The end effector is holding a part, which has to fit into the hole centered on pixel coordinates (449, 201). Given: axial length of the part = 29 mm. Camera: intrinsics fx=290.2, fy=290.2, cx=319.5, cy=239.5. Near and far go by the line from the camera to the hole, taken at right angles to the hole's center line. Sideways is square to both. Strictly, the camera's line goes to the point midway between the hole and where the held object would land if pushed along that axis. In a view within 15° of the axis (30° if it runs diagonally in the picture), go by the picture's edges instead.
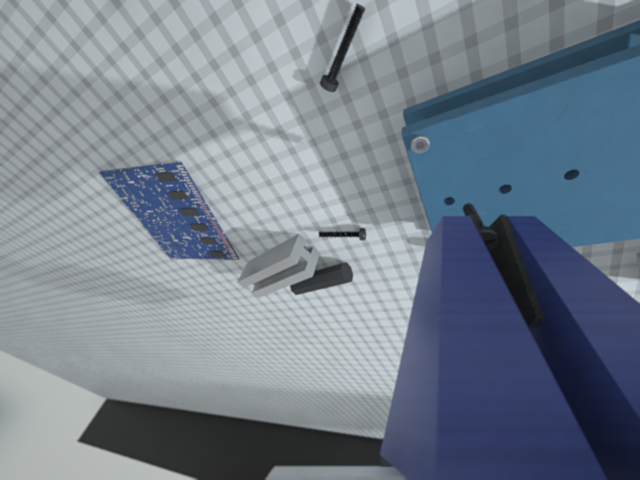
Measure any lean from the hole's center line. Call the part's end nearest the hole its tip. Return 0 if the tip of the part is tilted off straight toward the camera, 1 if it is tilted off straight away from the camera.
1
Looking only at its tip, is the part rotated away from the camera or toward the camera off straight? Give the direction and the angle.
Away from the camera, 17°
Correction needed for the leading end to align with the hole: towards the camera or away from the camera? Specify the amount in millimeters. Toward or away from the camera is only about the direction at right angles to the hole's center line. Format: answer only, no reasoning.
4 mm away
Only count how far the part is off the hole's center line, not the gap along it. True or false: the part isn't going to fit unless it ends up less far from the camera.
False
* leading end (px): x=468, y=207
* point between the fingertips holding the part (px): x=475, y=226
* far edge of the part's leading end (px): x=468, y=212
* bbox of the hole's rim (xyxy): [443, 196, 454, 205]
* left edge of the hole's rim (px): x=443, y=202
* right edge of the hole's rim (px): x=454, y=200
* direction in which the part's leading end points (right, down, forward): [0.27, -0.44, 0.86]
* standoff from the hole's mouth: 11 mm
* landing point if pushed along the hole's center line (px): x=464, y=190
